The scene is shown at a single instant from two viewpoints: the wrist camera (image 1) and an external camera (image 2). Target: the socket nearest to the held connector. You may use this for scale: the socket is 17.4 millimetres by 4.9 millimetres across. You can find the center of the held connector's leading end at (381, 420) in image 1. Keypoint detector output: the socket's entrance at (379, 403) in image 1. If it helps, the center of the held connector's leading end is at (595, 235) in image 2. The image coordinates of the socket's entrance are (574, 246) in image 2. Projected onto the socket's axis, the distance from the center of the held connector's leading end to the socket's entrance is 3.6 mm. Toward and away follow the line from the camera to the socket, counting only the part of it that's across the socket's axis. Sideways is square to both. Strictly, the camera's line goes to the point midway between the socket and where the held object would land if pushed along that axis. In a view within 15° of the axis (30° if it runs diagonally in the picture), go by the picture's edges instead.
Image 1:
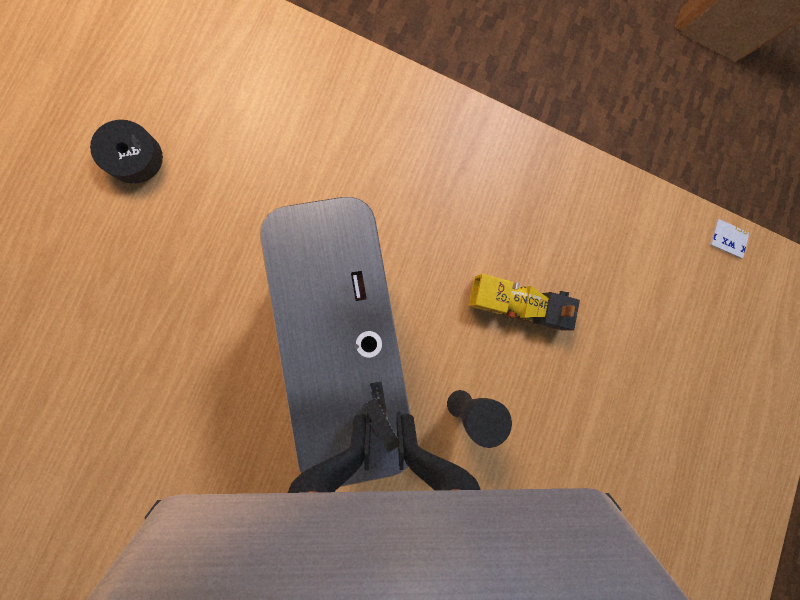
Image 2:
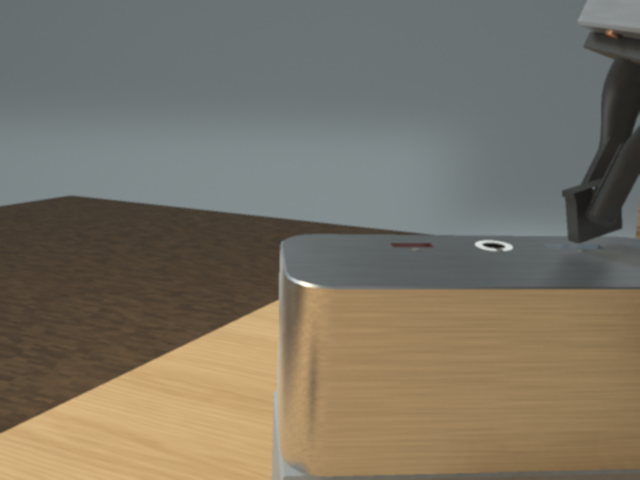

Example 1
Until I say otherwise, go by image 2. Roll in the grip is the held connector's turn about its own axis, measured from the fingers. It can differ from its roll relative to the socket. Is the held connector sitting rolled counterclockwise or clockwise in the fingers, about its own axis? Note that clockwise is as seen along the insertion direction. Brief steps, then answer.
Across its leading end, its midline runs from (573, 242) to (617, 227)
Square in the fingers, that would run from (566, 238) to (624, 231)
So it's rolled about 29° counterclockwise
=> counterclockwise
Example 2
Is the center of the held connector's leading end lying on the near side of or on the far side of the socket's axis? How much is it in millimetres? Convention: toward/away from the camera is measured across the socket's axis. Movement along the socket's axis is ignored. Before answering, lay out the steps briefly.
Image 2: leading end at (595, 235), socket at (574, 246)
Image 1: leading end at (381, 420), socket at (379, 403)
Let g be the gap along the axis, d the offset away from image 2's camera, and s the offset to the right in image 2
s ≈ 5.6 mm
In image 2 it looks 4.1 mm out along the axis: 0.97 g + 0.26 d = 4.1
In image 1 it looks 0.2 mm across the axis (right is positive): 0.92 d - 0.38 s = 0.2
Solving: g = 3.5 mm, d = 2.5 mm
=> 2.5 mm to the far side
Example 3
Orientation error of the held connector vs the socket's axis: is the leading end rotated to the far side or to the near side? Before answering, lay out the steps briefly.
Leading end at (595, 235)
10 mm back along its center line: (593, 203)
If it were straight, that would be at (600, 202)
The difference has a component of 0.6 px to the near side
At about 0.68 px/mm, that's 0.6 / 0.68 = 0.9 mm
Its rear end leans asin(0.9 / 10) = 5° that way, so its leading end points to the far side
=> far side
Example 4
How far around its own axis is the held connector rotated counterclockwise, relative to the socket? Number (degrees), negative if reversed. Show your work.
Across its leading end, its midline runs from (573, 242) to (617, 227)
Matched to the socket, that would run from (567, 240) to (622, 229)
So it's rolled about 19° counterclockwise
=> +19
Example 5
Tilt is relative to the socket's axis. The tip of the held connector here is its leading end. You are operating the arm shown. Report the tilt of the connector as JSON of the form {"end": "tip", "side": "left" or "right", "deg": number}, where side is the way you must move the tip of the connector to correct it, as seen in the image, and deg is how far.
{"end": "tip", "side": "left", "deg": 10}
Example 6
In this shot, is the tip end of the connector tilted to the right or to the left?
It's tilted to the right.
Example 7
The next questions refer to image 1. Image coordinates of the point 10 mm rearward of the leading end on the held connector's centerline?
(381, 423)
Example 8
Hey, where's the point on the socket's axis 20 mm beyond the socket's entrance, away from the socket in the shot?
(380, 417)
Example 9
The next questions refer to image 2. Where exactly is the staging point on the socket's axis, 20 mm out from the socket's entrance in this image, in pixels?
(582, 180)
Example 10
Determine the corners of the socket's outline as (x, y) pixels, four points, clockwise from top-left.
(542, 243), (598, 244), (605, 248), (549, 248)
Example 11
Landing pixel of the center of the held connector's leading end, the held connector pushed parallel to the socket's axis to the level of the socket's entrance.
(593, 246)
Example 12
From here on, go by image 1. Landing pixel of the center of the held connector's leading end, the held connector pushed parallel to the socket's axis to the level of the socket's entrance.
(381, 418)
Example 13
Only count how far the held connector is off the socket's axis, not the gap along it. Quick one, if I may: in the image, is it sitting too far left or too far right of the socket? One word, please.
right
